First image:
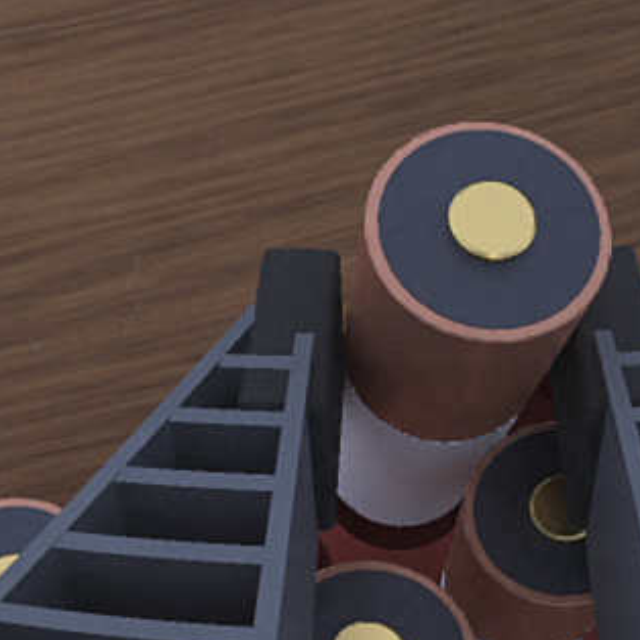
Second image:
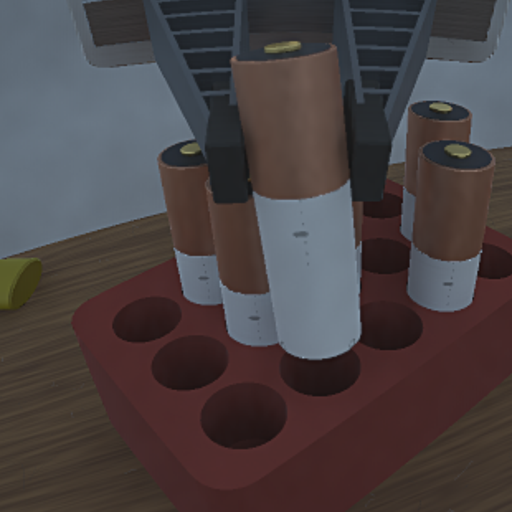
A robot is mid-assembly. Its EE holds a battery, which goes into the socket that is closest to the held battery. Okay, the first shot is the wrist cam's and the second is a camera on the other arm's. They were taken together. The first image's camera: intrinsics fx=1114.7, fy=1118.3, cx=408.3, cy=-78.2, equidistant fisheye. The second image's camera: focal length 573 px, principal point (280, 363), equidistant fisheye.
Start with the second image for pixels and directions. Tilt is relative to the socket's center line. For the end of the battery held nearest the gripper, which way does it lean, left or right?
left
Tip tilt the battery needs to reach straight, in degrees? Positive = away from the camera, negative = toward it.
+5°
